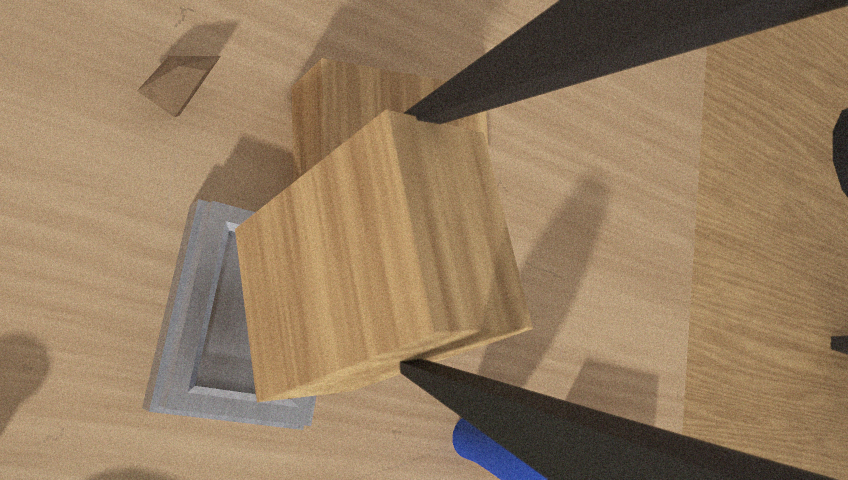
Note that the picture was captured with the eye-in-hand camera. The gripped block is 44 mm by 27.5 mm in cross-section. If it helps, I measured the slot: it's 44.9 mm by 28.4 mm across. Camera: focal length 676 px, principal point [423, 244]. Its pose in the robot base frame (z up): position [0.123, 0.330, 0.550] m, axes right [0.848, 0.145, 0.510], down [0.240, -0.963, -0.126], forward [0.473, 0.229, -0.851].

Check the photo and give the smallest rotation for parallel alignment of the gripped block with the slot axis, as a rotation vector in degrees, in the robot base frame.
[16, -8, 0]
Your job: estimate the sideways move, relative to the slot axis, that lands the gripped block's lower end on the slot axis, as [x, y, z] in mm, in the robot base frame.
[0.0, 0.0, 0.0]
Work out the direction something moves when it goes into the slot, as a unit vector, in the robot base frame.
[0.00, 0.00, -1.00]
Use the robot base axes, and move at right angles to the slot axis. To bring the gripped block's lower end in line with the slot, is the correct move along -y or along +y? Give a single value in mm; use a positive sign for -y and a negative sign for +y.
0.0
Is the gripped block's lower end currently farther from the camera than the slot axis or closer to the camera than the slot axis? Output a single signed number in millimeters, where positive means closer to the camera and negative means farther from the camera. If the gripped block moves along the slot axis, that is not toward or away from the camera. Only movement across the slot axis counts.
0.0
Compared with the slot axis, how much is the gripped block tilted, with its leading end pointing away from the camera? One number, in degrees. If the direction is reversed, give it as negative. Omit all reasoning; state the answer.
-13
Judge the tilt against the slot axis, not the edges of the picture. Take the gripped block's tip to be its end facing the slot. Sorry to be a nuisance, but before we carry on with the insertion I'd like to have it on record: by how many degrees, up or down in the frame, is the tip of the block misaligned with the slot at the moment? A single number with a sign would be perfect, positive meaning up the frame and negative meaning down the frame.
-12°
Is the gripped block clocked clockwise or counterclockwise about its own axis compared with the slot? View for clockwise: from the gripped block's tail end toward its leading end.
Counterclockwise
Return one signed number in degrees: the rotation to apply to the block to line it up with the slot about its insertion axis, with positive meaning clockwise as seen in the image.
14
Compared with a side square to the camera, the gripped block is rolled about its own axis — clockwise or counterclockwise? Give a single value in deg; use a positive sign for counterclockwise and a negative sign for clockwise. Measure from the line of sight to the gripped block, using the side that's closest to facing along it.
-23
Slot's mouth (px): [262, 315]
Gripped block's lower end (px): [293, 311]
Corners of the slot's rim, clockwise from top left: [230, 229], [321, 252], [293, 399], [196, 386]
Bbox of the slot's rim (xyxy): [196, 229, 321, 399]
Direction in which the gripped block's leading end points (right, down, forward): [-0.65, 0.35, 0.68]
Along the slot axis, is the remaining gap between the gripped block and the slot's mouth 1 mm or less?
No
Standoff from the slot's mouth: 26.0 mm
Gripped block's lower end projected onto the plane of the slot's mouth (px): [262, 315]
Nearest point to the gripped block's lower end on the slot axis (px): [293, 311]
